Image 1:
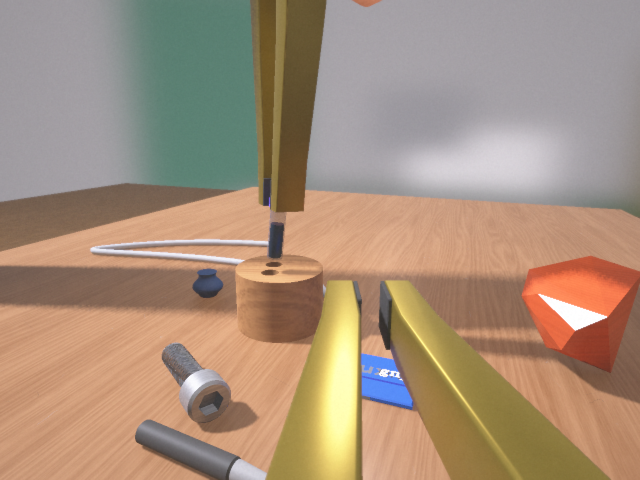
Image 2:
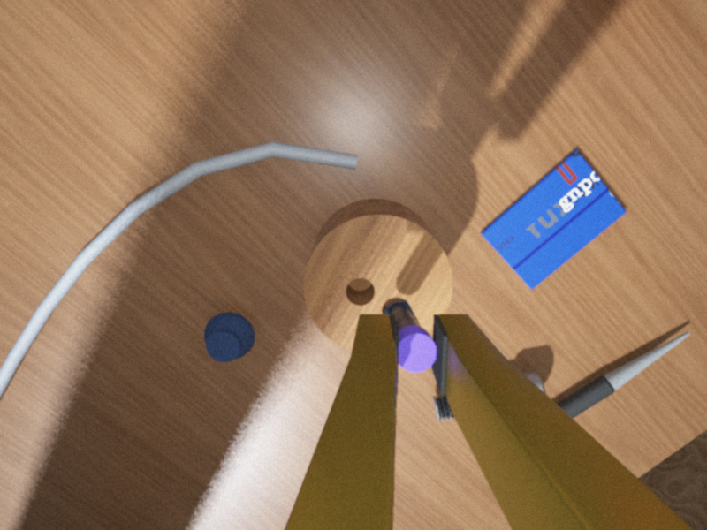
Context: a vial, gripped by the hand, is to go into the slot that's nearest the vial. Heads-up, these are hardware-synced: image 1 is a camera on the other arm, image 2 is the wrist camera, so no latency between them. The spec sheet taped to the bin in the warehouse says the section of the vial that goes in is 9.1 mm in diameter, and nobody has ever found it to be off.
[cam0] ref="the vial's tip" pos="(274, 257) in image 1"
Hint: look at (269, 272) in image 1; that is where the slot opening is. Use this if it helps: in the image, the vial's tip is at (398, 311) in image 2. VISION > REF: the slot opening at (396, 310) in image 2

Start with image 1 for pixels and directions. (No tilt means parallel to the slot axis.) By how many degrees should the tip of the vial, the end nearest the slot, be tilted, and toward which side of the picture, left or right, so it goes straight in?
5° to the right
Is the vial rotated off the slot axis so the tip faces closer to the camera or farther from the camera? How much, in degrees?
farther, 1°
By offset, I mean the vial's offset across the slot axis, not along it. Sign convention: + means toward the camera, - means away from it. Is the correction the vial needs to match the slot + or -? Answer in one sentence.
The correction is +.
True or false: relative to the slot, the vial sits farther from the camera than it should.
True
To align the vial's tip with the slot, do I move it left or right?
left
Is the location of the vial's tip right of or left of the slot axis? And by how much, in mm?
right, 3 mm
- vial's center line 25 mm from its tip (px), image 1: (278, 215)
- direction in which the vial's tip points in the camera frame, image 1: [-0.11, 0.96, 0.26]
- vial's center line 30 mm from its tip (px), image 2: (412, 344)
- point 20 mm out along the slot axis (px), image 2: (401, 334)
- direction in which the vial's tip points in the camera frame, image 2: [-0.05, -0.21, 0.98]
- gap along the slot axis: 9 mm
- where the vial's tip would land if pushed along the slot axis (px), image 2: (396, 302)
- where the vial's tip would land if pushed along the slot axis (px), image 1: (274, 271)
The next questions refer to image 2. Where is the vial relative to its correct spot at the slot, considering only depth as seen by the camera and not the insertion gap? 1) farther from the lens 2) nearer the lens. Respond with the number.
2
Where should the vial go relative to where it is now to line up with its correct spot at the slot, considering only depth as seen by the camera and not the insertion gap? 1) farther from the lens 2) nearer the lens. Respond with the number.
1
